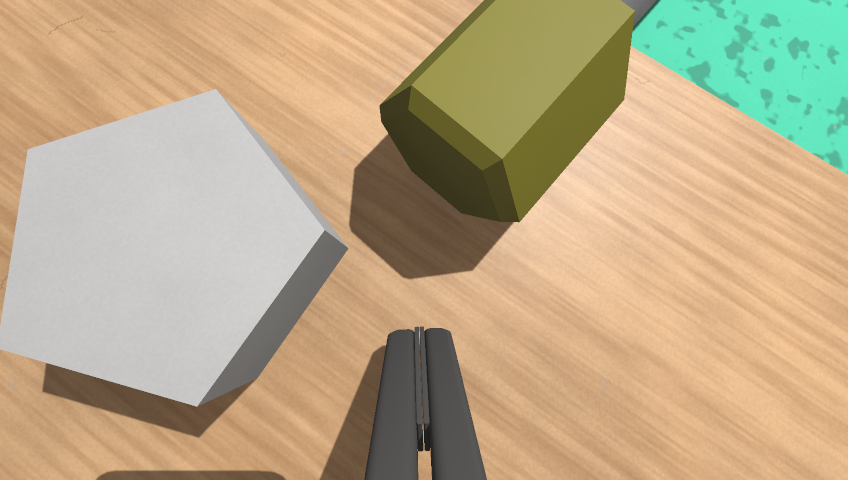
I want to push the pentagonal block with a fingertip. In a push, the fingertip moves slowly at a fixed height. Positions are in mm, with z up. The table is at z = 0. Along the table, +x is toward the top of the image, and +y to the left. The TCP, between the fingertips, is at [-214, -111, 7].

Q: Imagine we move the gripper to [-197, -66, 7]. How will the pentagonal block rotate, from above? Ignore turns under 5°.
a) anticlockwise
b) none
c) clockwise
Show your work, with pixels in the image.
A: The push goes from [419, 339] to [251, 272].
In the image, it goes mostly left.
The center of mass is at [193, 247]. Projected to the push's height, it's at [207, 250].
The push's line passes through the center of mass.
Pushing left, through the center of mass, slides it with almost no turn.
Answer: b
